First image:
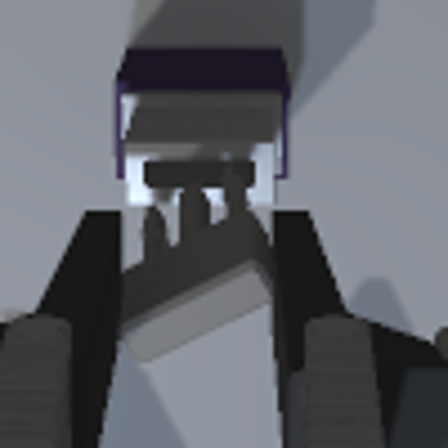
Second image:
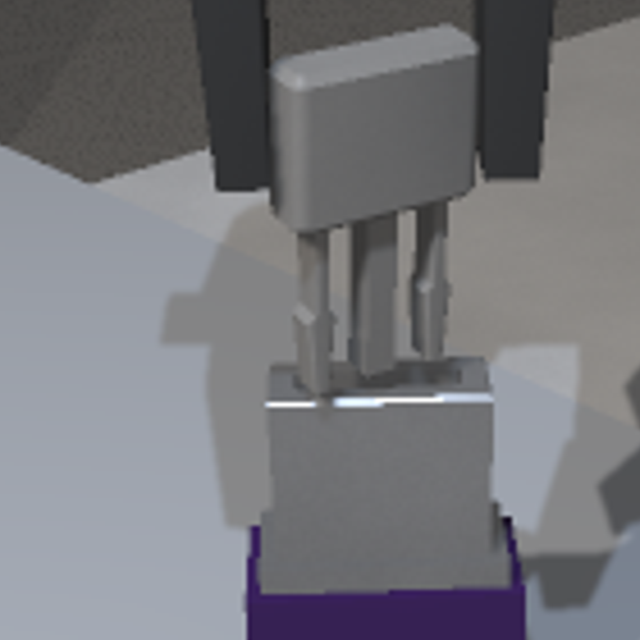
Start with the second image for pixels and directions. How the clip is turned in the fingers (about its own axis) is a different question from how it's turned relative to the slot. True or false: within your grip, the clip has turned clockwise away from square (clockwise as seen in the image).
False

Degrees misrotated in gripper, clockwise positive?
-28°

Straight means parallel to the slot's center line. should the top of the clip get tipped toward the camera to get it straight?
no

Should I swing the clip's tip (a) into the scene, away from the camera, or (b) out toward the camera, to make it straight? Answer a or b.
b

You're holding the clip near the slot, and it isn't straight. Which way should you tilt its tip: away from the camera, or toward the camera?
toward

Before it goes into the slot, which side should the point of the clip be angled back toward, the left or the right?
It should be angled back toward the right.

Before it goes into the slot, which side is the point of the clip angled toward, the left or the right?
It's angled toward the left.

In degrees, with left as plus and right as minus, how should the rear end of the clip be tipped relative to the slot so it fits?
+2°

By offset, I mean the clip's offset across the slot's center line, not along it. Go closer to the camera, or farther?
Farther.

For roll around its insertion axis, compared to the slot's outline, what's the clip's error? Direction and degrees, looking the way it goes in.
Counterclockwise 28°

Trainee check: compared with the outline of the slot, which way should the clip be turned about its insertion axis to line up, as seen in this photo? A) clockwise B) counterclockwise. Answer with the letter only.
A
